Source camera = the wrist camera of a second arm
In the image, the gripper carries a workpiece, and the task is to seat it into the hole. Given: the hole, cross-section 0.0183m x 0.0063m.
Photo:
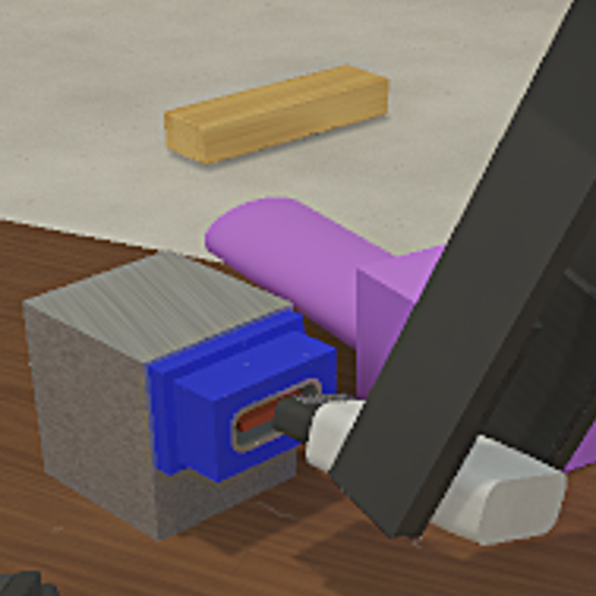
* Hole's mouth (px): (277, 415)
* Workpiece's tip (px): (311, 411)
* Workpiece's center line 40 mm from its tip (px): (507, 501)
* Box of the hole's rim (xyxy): [234, 379, 318, 451]
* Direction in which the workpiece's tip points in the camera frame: [-0.70, -0.41, 0.58]
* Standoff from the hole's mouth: 8.3 mm
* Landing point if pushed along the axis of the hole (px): (276, 394)
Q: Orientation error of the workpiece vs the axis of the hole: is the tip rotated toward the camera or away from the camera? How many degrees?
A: Toward, 1 degree
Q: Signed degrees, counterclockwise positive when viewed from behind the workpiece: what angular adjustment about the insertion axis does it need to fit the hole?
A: +18
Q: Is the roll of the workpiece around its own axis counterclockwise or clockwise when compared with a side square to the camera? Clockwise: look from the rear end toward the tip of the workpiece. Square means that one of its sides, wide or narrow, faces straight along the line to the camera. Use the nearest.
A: Counterclockwise
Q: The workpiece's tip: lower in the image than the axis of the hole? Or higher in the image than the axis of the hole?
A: Higher
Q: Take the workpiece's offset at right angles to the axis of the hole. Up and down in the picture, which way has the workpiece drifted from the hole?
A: Up
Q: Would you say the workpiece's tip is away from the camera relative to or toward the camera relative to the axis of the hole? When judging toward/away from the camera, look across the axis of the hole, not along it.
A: Toward
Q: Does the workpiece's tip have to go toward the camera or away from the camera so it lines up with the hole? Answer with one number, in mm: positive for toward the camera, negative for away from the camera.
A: -2.4
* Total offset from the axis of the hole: 3.8 mm
